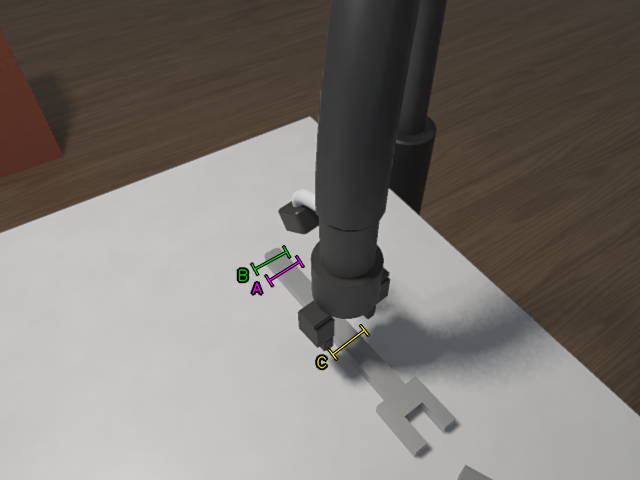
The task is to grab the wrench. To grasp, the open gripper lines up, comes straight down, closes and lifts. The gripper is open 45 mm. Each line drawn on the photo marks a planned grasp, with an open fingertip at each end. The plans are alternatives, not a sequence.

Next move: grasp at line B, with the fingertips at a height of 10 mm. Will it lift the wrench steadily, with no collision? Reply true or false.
false

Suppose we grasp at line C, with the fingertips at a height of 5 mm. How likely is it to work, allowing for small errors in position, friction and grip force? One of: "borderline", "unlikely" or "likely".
likely
